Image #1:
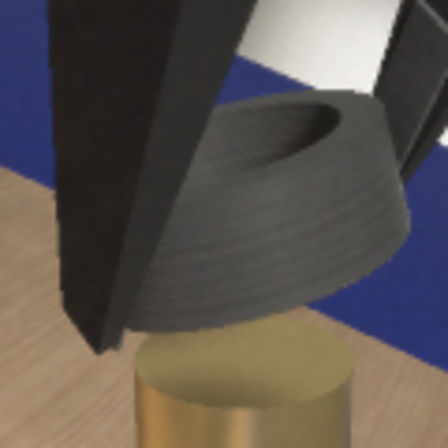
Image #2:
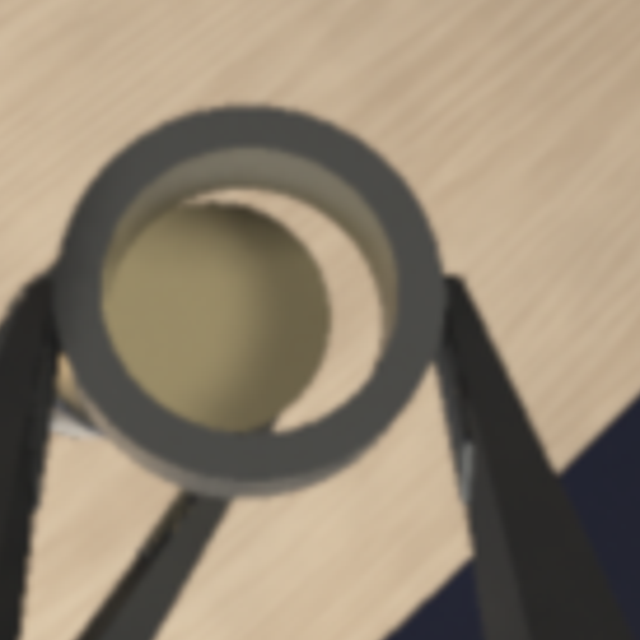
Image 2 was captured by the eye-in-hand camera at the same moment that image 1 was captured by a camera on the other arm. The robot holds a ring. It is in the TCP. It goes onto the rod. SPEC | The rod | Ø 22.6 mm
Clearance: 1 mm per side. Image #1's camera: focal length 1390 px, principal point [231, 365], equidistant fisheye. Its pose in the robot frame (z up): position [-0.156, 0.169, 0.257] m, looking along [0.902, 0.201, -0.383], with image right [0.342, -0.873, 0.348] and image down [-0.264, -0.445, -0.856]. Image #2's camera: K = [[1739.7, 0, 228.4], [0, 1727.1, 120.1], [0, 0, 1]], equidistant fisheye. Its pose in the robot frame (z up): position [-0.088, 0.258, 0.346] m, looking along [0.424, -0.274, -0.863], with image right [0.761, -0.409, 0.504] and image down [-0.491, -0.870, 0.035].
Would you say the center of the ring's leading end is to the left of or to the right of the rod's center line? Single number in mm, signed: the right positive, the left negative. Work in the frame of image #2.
-0.1

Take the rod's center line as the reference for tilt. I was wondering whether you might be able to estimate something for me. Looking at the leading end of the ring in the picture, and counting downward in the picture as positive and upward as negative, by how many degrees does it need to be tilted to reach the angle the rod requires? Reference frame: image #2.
-9.7°

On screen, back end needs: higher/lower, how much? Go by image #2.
Lower, 9.7°

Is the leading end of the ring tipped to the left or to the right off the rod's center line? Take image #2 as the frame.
Right

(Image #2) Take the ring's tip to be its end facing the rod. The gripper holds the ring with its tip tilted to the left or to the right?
The tip is tilted to the right.

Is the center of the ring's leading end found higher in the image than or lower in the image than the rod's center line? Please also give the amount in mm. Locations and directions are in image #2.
Lower, 0.9 mm

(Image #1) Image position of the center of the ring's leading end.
[248, 260]

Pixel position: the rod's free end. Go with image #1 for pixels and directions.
[243, 358]

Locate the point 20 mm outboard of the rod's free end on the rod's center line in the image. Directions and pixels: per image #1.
[244, 170]

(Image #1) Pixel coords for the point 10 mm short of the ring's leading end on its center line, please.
[222, 165]

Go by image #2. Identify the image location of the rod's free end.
[218, 316]

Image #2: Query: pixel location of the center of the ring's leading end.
[244, 320]

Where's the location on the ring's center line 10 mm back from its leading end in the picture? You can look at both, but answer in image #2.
[249, 293]

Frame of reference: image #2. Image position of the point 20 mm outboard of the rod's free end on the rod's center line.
[271, 303]

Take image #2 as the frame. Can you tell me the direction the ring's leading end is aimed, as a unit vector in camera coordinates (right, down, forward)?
[-0.03, 0.33, 0.94]

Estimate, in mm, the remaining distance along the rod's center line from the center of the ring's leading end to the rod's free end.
11.0 mm

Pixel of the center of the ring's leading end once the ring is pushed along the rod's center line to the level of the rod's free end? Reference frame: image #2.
[217, 326]

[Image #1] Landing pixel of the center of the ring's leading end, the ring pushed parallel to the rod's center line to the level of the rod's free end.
[248, 361]

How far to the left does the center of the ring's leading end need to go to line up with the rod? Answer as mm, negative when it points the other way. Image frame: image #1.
0.4

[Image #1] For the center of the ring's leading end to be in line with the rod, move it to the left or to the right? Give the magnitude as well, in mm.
Left, 0.4 mm

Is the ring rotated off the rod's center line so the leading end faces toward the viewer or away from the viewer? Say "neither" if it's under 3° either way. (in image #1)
neither
